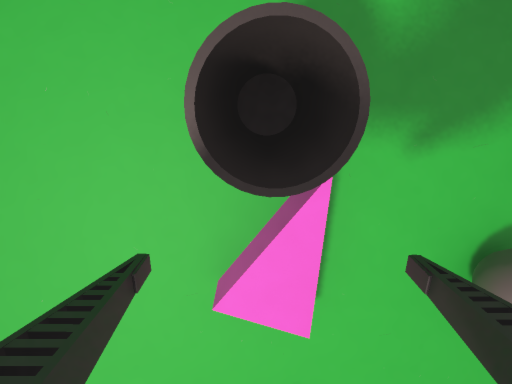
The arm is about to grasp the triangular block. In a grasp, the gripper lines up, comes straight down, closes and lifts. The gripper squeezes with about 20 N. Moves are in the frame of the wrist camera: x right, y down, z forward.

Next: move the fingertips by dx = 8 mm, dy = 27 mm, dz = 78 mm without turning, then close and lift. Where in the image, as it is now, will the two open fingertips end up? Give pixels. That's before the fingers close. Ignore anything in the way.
(205, 271) and (356, 272)

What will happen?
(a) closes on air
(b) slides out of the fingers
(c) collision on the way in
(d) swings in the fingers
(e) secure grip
e
